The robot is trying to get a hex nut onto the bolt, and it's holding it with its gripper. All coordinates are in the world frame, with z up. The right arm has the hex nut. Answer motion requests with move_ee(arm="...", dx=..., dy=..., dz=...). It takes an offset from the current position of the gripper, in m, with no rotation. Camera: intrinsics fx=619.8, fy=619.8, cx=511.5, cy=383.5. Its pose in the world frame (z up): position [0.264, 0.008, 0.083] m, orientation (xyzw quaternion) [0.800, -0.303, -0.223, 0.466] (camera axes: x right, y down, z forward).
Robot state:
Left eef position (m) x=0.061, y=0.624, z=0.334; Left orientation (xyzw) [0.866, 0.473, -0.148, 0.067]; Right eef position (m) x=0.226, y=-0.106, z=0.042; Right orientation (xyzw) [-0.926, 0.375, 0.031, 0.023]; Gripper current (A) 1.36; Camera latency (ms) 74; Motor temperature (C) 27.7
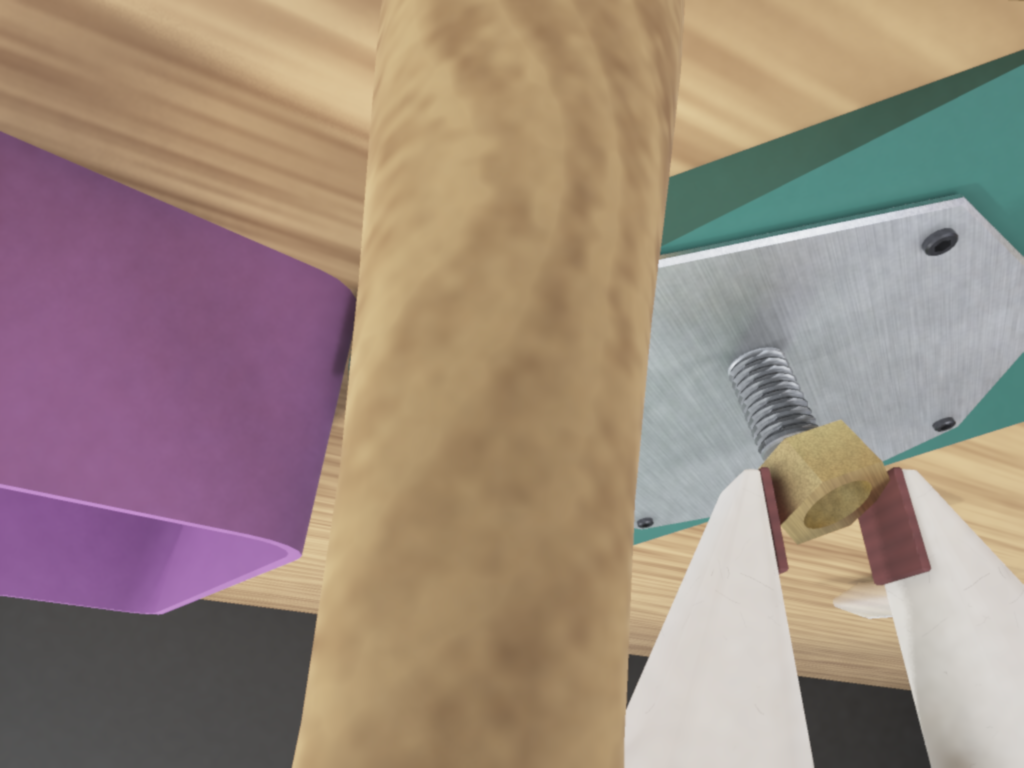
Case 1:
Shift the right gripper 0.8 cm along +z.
move_ee(arm="right", dx=0.000, dy=0.000, dz=0.008)
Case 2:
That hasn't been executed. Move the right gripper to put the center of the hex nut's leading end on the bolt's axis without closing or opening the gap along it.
move_ee(arm="right", dx=-0.001, dy=-0.001, dz=0.000)
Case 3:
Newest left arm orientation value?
[0.866, 0.473, -0.148, 0.067]
